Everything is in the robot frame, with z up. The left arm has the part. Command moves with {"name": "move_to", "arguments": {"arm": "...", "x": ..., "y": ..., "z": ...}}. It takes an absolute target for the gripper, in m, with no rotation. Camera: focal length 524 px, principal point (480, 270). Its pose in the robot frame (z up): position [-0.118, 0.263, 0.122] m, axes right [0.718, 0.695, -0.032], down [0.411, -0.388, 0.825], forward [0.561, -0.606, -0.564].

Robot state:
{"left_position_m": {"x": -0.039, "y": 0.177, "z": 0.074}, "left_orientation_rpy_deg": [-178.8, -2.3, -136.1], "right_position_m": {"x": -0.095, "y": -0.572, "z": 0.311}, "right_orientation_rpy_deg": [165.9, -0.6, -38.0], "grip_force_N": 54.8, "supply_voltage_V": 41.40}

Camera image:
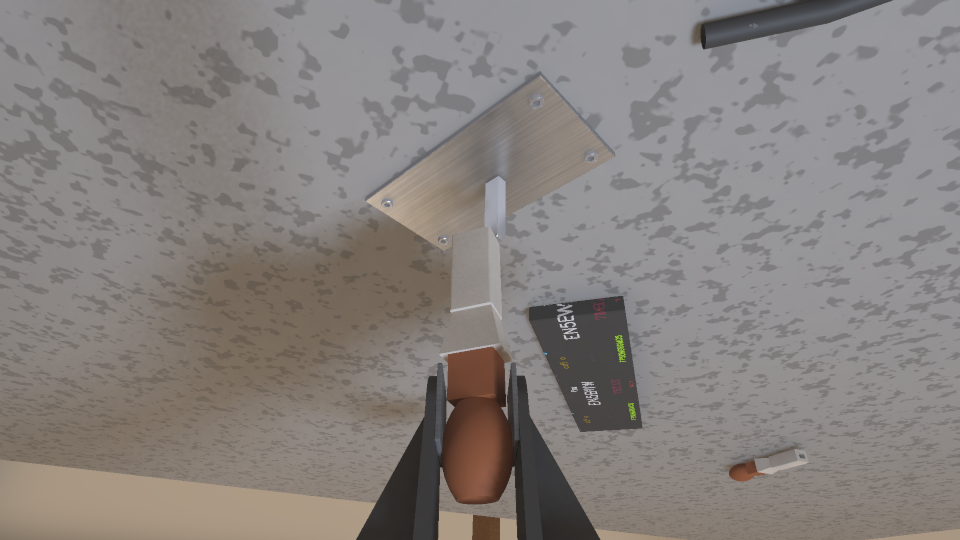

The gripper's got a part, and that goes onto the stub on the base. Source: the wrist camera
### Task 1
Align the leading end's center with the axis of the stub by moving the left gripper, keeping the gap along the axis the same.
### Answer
{"name": "move_to", "arguments": {"arm": "left", "x": -0.031, "y": 0.176, "z": 0.074}}
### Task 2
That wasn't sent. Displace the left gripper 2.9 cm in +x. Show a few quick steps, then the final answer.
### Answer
Now at {"x": -0.039, "y": 0.177, "z": 0.074}
Move by {"x": 0.029, "y": 0.000, "z": 0.000}
x: -0.039 + 0.029 = -0.010
y: 0.177 + 0.000 = 0.177
z: 0.074 + 0.000 = 0.074
Answer: {"name": "move_to", "arguments": {"arm": "left", "x": -0.010, "y": 0.177, "z": 0.074}}
